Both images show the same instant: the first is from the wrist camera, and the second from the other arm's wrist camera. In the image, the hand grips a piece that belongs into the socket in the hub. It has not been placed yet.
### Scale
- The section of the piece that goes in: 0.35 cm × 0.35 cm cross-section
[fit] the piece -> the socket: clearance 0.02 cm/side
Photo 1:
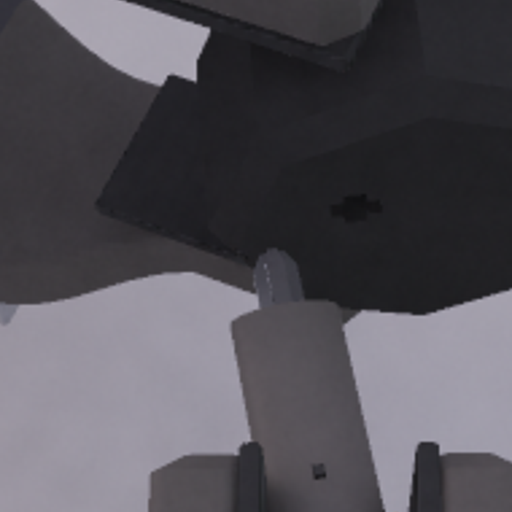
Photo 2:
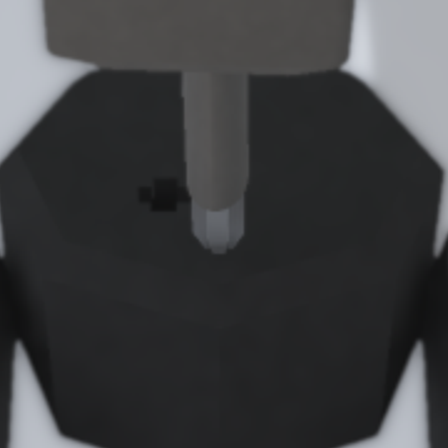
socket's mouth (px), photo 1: x=355, y=208
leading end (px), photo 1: x=271, y=255
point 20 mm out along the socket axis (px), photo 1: x=384, y=444
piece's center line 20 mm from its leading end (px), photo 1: x=318, y=481
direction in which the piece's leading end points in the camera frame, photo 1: [-0.20, -0.87, 0.45]
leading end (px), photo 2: x=219, y=245
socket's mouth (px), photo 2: x=164, y=194
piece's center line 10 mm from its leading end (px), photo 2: x=216, y=118
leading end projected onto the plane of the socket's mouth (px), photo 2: x=219, y=257
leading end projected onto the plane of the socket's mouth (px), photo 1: x=270, y=243
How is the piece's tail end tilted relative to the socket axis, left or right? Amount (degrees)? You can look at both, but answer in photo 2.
left, 1.0°
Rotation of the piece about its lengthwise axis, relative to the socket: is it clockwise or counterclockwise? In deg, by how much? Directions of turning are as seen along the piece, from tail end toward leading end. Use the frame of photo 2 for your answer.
clockwise, 2.3°
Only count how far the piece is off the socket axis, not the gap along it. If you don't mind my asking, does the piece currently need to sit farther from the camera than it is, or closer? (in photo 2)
farther
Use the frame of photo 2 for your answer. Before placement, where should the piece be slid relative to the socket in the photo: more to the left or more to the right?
It should be slid more to the left.
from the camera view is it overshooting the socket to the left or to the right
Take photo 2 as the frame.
to the right
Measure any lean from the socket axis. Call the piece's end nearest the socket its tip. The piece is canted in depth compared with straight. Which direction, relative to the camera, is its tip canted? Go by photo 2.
Toward the camera
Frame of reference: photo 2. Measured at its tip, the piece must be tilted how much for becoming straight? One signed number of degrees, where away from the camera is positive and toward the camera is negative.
+5.6°
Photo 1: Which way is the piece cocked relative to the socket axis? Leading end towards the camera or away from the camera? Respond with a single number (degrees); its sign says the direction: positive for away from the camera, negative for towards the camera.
1.1
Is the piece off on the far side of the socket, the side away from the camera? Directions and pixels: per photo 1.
Yes
